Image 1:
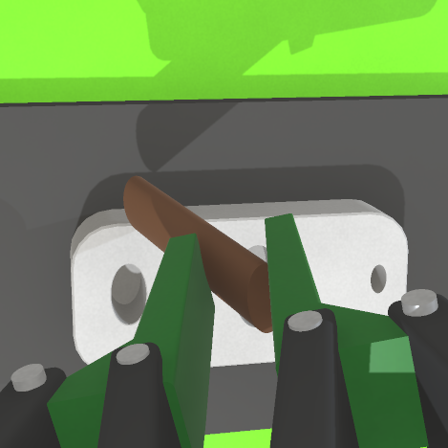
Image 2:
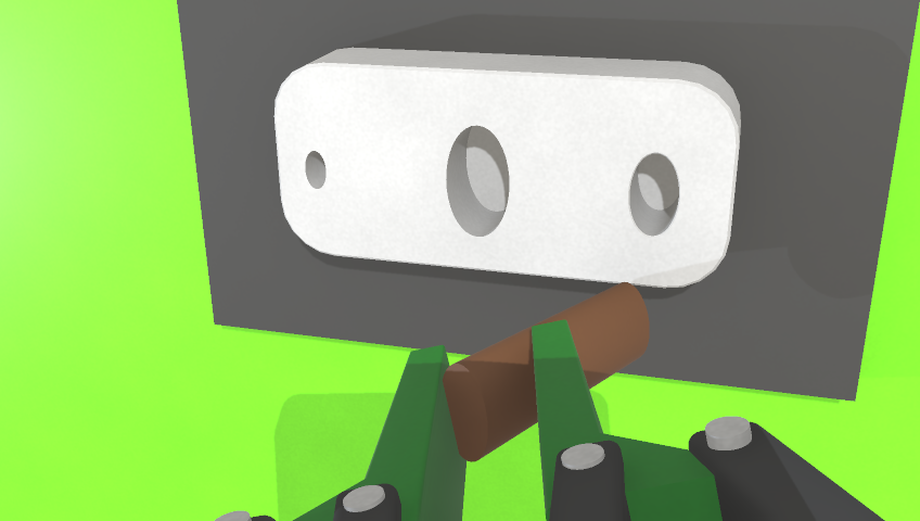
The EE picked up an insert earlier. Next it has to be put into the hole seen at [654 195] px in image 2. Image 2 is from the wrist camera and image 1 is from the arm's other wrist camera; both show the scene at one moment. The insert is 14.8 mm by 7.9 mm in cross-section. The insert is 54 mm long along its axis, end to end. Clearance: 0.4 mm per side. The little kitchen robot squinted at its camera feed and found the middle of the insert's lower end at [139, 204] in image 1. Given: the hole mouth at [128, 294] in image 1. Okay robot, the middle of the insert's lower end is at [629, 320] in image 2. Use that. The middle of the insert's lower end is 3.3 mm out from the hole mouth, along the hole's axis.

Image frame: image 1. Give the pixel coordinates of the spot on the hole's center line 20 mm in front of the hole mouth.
[136, 324]
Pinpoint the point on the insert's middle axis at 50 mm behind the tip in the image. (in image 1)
[254, 290]
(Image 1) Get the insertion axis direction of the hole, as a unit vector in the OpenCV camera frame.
[-0.18, -0.18, 0.97]
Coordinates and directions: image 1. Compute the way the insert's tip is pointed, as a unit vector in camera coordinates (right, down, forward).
[-0.50, -0.28, 0.82]
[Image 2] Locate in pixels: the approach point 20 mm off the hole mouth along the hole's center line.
[642, 235]
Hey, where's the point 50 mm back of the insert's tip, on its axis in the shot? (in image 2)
[479, 404]
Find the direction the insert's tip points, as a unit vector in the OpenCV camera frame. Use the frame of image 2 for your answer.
[0.57, -0.20, 0.79]
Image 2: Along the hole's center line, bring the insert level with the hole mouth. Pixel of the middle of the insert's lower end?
[631, 313]
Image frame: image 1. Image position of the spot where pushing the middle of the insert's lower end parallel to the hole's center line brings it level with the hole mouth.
[138, 200]
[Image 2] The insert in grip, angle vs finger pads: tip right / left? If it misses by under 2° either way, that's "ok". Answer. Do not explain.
Right
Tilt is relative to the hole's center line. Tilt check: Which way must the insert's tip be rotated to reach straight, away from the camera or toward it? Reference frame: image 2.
The tip must be rotated 3.8° toward the camera.
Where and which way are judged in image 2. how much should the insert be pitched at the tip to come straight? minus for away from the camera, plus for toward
+3.8°
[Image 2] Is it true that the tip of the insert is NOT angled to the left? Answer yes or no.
yes
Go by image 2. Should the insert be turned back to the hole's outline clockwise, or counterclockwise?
clockwise
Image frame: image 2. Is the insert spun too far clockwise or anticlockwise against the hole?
anticlockwise
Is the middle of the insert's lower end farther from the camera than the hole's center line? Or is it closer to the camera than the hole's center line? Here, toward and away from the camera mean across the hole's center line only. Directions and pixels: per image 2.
Farther
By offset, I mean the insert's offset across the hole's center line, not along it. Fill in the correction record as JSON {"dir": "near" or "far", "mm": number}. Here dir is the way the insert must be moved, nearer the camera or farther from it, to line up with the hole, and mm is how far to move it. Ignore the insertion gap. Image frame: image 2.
{"dir": "near", "mm": 23.7}
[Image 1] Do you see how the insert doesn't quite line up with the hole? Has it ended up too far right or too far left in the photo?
It's ended up too far right.
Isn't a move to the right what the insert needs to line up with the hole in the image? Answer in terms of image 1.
No
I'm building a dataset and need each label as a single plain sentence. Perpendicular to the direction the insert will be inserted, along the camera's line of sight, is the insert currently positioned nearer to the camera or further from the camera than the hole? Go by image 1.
It is positioned nearer to the camera.
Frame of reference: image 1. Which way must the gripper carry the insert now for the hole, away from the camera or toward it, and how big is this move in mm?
Away from the camera, 21.9 mm.
